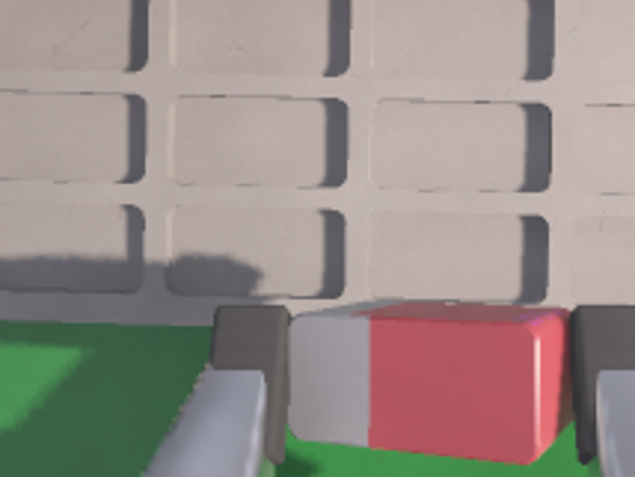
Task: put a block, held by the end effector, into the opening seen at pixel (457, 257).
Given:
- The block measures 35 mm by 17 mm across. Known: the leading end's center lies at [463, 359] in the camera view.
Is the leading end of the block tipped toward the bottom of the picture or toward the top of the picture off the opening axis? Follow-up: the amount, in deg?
Down, 3°

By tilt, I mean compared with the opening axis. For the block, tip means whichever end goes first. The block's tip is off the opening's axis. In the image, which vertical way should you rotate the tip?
Up

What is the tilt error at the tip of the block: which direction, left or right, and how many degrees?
Right, 21°

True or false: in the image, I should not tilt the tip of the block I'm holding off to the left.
False

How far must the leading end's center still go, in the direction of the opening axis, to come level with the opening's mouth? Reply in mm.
Unclear when looking along the axis: probably 26 to 44 mm. A side view would settle it.

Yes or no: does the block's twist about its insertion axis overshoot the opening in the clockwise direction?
No

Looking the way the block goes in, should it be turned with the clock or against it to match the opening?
With it

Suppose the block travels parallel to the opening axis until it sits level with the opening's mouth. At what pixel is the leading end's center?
[458, 317]

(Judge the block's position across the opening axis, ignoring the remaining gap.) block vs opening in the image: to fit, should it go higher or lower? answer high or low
high

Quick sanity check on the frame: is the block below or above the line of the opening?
Below

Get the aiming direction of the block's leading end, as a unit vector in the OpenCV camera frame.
[0.37, 0.05, 0.93]

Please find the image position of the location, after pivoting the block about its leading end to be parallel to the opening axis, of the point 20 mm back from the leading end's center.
[466, 394]

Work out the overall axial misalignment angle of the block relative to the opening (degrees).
21°
